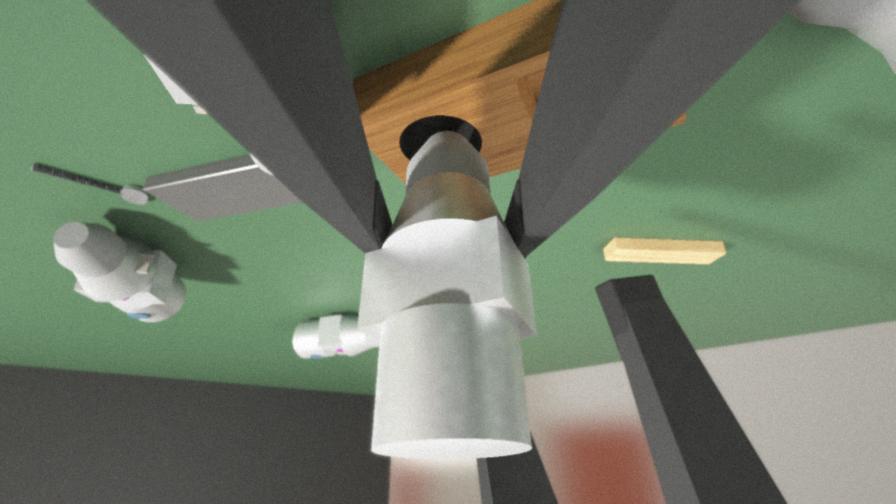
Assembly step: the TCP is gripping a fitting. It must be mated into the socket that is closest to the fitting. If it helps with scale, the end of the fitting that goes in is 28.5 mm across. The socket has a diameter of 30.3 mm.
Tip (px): x=447, y=147
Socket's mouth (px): x=440, y=144
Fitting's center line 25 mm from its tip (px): x=448, y=201
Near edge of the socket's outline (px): x=440, y=115
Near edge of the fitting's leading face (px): x=447, y=131
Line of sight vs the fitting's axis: 45°
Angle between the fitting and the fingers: 78°
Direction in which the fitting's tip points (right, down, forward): [-0.01, -0.85, 0.52]
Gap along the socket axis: 1.2 mm
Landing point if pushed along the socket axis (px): x=447, y=144
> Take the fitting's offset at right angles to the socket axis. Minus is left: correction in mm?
-2.4 mm
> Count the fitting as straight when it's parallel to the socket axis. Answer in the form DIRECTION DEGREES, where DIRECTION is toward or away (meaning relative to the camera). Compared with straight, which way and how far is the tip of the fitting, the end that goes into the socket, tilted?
away 7
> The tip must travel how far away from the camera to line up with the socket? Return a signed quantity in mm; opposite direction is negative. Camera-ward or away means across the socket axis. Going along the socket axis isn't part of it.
-0.1
